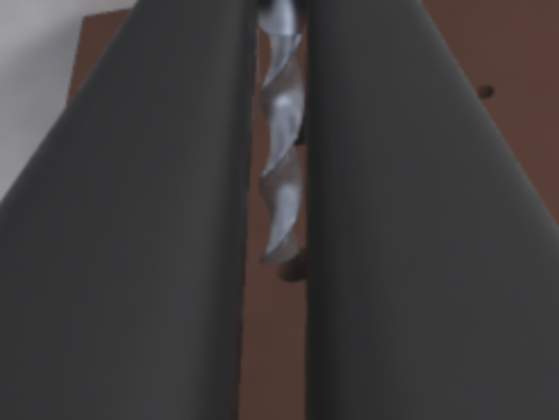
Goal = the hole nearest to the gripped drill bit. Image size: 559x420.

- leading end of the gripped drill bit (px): [279, 255]
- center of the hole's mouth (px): [296, 264]
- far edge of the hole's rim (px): [291, 249]
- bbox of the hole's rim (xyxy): [274, 247, 318, 282]
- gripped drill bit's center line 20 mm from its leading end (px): [281, 104]
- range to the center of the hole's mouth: 16.4 cm
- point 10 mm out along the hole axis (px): [275, 199]
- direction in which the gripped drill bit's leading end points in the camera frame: [0.00, 0.83, 0.55]
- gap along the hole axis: 7.3 mm
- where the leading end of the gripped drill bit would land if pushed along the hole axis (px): [295, 303]
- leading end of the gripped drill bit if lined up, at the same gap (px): [280, 217]
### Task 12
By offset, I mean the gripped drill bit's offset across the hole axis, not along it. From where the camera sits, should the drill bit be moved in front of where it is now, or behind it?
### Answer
behind
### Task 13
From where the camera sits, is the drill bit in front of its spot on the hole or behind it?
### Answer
in front
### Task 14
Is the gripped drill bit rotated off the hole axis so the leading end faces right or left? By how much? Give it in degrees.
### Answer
13° left
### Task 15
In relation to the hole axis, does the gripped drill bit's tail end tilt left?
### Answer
no
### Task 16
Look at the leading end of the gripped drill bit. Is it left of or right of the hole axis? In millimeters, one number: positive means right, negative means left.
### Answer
-1.4
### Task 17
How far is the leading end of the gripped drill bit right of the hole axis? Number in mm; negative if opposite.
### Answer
-1.4
